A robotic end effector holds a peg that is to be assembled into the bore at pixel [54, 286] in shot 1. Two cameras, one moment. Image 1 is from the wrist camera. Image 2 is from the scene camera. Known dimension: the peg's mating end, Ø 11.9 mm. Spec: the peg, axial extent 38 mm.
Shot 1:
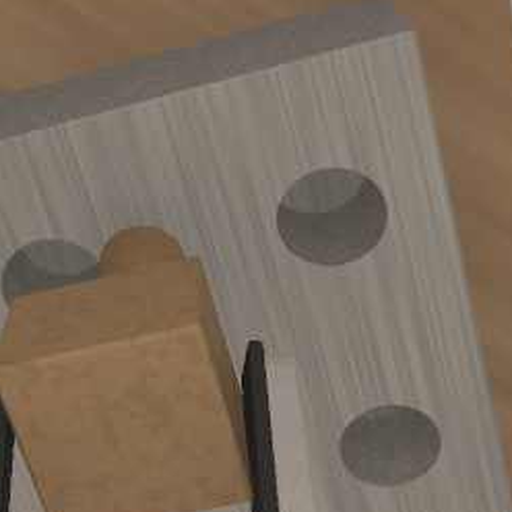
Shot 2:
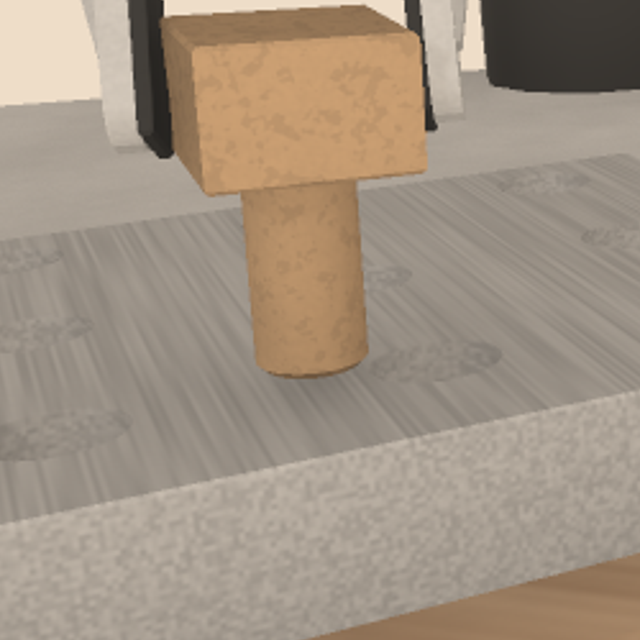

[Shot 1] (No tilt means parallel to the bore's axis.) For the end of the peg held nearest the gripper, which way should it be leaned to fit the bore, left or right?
right

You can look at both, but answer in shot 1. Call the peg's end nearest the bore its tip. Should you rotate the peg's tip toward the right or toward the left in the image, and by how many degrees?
Toward the left, 2.4°

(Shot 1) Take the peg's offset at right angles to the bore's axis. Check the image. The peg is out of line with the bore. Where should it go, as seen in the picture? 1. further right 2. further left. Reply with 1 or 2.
2

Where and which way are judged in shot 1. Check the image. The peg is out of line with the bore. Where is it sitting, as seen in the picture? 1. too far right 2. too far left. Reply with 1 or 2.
1

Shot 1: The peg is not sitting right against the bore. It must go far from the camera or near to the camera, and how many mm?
Far from the camera, by 7.3 mm.
